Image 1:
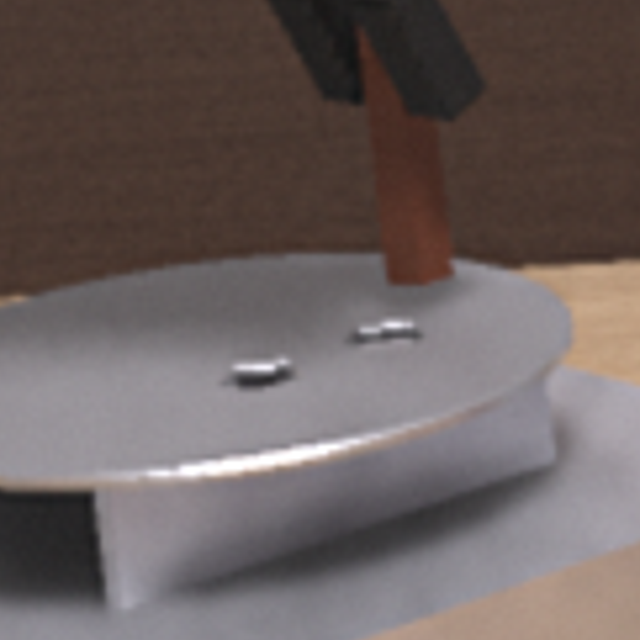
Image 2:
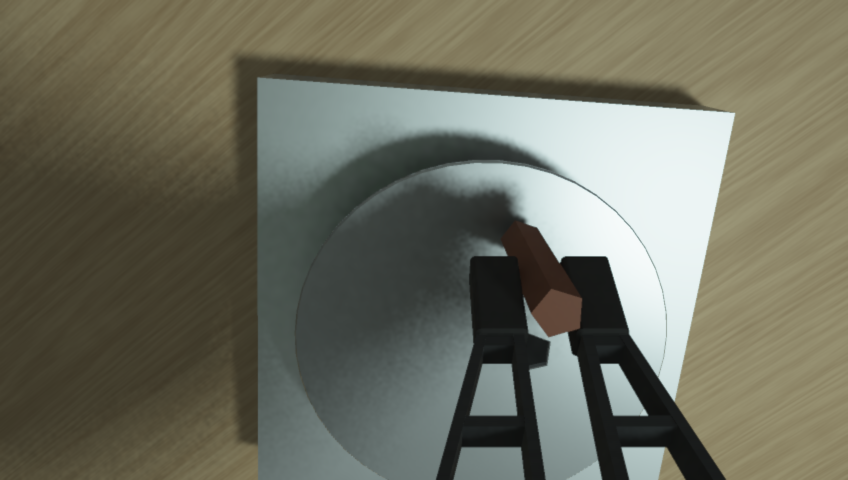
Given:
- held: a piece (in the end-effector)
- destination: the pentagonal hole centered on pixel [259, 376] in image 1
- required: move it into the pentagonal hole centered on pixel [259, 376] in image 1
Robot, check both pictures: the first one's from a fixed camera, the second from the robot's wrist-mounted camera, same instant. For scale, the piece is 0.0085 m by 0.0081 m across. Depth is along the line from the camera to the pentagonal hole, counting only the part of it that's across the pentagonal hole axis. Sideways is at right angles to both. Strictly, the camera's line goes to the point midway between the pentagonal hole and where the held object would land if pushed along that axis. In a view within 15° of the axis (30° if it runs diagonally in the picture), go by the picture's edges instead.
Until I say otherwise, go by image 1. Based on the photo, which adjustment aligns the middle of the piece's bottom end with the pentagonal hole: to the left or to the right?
left

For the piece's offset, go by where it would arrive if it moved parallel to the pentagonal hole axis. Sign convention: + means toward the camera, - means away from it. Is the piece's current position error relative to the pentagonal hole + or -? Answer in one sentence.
The error is -.
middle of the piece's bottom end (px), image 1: [419, 276]
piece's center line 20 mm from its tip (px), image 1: [402, 120]
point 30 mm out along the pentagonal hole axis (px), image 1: [230, 134]
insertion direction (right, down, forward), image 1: [0.12, 0.99, 0.11]
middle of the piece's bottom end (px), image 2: [520, 238]
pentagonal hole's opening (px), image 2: [530, 352]
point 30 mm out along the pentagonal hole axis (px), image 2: [554, 422]
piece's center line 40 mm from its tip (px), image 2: [556, 309]
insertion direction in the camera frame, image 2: [0.00, -0.29, 0.96]
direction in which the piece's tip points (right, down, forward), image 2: [-0.01, -0.29, 0.96]
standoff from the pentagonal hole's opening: 3.8 mm
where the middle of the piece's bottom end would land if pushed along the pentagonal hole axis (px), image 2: [518, 233]
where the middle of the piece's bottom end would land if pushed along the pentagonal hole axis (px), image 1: [423, 306]
